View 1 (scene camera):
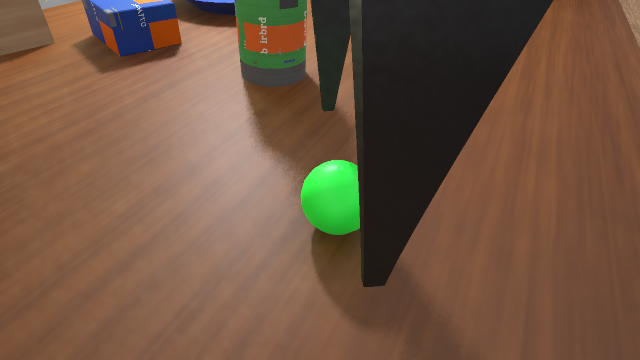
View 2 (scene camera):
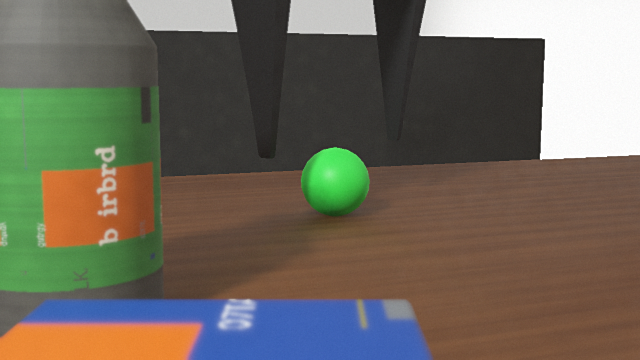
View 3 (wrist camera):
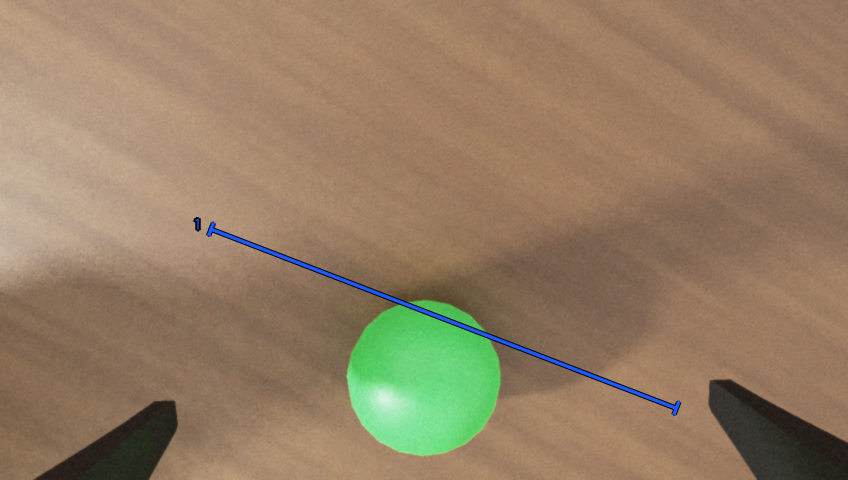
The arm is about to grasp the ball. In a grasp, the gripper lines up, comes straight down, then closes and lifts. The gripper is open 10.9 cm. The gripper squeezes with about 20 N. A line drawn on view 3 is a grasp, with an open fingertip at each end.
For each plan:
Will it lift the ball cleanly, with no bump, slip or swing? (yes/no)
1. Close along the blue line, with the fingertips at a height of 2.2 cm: no
